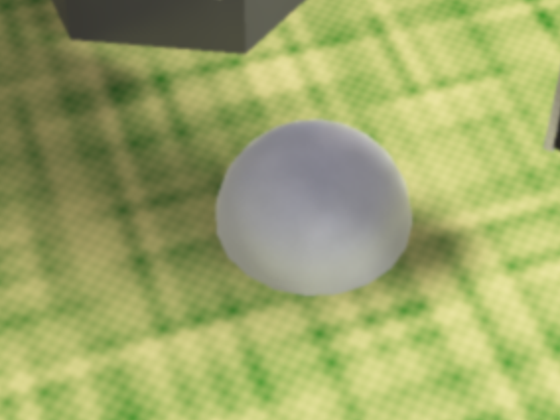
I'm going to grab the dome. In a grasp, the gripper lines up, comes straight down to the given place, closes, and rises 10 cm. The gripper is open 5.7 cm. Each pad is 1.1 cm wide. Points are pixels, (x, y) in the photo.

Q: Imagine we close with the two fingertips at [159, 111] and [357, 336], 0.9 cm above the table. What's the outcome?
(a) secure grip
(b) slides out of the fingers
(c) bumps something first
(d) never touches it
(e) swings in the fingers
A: b
